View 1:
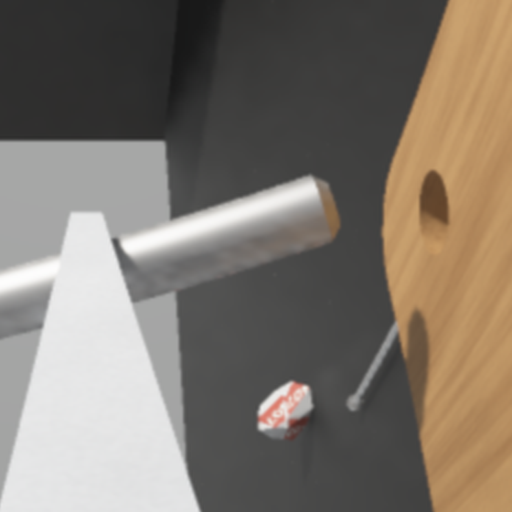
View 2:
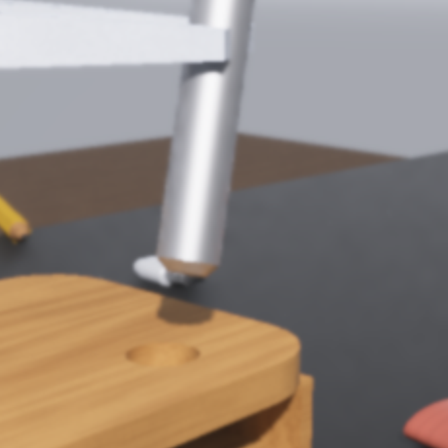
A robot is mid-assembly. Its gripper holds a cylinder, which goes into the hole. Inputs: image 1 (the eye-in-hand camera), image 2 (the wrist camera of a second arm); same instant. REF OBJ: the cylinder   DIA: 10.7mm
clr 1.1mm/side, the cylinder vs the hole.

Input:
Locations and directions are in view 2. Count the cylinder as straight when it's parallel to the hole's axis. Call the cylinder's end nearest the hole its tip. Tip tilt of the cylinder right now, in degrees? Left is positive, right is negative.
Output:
+9°

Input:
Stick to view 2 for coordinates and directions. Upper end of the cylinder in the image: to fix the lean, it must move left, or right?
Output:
left

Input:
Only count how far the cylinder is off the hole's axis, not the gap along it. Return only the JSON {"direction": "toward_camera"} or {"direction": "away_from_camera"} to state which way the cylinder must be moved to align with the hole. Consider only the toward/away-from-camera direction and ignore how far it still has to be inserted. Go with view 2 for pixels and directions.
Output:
{"direction": "away_from_camera"}

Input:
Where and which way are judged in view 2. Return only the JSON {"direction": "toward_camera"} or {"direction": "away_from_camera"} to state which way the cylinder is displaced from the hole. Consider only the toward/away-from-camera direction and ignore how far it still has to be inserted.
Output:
{"direction": "toward_camera"}

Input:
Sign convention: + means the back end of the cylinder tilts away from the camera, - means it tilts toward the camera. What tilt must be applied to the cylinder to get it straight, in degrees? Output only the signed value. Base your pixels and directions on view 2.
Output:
-18

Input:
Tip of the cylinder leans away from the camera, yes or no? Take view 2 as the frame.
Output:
No

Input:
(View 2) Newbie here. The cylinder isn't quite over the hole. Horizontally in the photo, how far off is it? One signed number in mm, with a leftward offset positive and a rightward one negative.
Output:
-4.3 mm

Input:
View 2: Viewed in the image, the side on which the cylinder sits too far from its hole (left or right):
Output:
Right
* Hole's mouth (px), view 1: (433, 212)
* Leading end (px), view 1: (333, 204)
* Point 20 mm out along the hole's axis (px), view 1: (307, 218)
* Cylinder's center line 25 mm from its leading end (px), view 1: (178, 254)
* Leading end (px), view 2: (186, 273)
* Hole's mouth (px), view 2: (162, 354)
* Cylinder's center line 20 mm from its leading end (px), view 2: (201, 157)
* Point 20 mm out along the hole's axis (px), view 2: (160, 242)
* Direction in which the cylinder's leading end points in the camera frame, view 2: [-0.13, 0.99, -0.01]
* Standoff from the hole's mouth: 14.8 mm
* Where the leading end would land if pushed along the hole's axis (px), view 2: (187, 356)
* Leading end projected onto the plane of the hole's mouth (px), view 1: (423, 200)
